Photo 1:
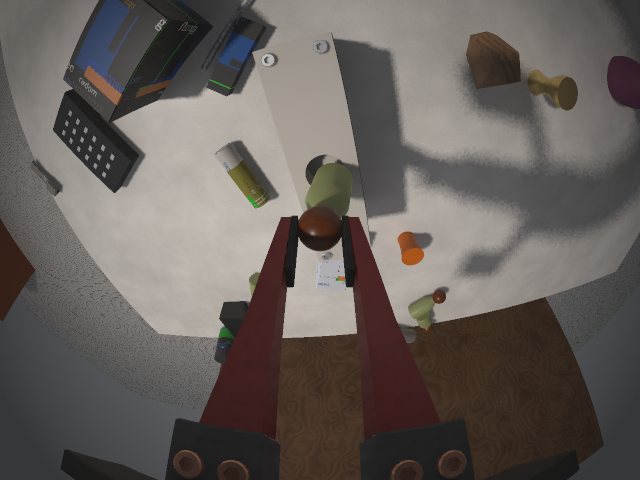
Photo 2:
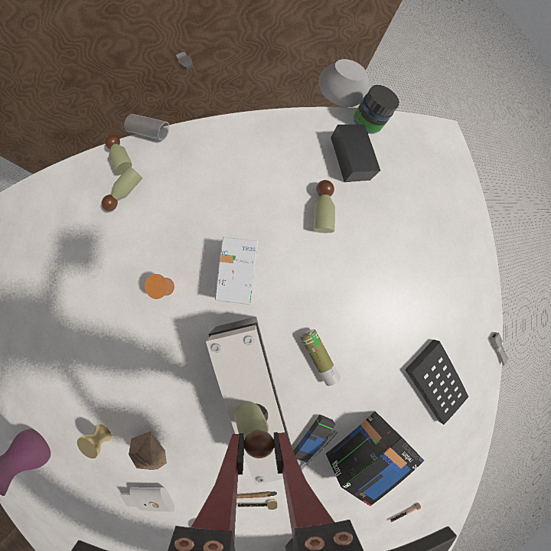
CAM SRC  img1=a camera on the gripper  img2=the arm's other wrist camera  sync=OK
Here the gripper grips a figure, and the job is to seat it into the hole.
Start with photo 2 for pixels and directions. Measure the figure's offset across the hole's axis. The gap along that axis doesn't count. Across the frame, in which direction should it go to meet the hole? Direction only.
right
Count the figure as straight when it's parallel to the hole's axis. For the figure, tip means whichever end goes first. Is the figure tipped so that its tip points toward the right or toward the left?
Its tip points toward the left.
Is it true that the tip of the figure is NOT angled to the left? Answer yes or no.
no
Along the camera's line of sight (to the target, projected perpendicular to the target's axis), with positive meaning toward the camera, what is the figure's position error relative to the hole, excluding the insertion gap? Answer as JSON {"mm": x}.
{"mm": 2.3}
